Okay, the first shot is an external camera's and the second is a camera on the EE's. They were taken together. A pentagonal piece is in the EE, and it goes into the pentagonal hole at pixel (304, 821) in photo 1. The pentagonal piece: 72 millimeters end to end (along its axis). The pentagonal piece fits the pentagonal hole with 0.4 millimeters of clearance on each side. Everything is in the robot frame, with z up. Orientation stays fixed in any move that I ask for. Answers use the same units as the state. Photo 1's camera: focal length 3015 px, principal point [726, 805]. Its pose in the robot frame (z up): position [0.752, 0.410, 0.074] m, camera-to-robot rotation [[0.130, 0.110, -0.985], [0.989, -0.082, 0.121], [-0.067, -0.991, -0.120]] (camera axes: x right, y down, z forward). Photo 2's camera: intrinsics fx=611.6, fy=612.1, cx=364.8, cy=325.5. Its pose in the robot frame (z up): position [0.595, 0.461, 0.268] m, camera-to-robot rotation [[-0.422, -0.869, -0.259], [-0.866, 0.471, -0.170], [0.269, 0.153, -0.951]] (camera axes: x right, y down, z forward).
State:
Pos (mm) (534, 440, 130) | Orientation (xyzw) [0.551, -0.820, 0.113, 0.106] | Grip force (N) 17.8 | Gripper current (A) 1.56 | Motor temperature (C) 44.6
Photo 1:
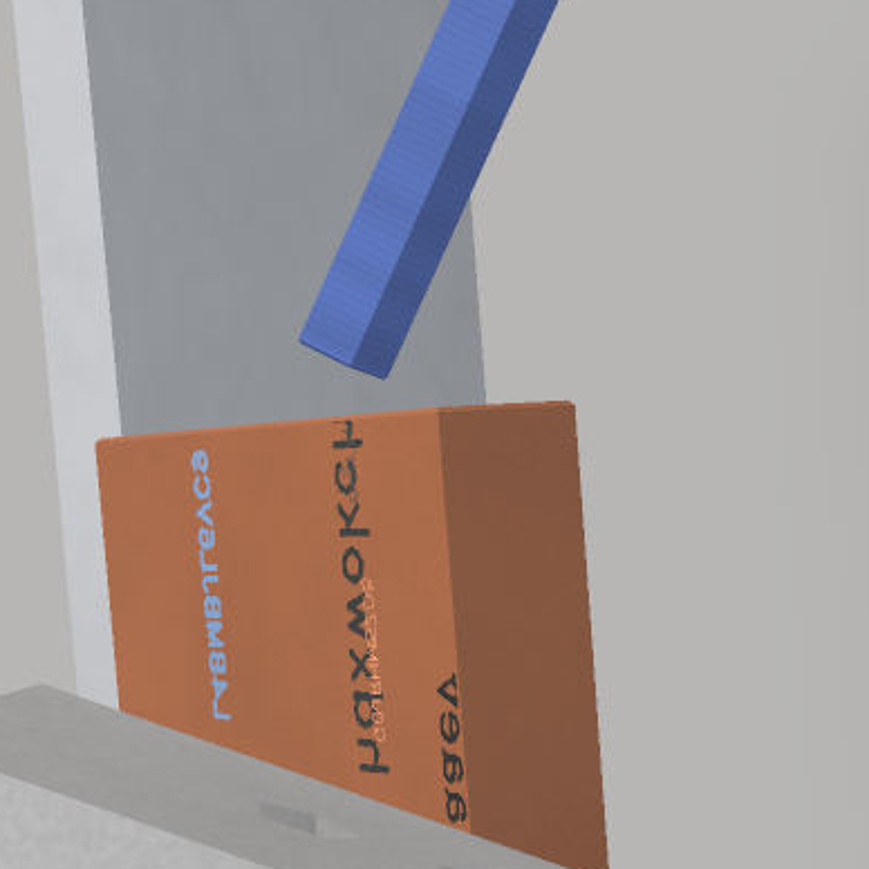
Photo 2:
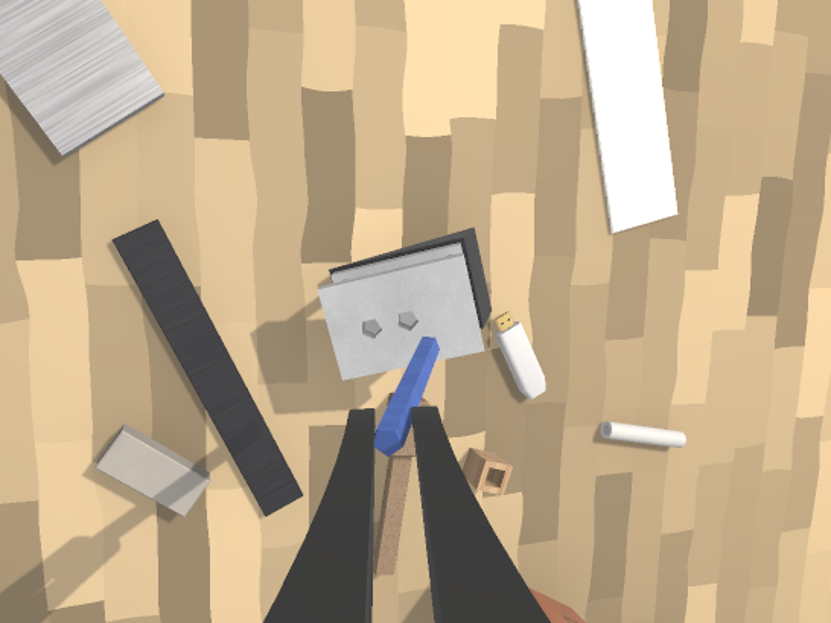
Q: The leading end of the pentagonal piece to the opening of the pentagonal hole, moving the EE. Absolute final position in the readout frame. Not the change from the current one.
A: (535, 435, 97)

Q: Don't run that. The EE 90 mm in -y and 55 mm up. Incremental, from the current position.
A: (0, -90, 55)
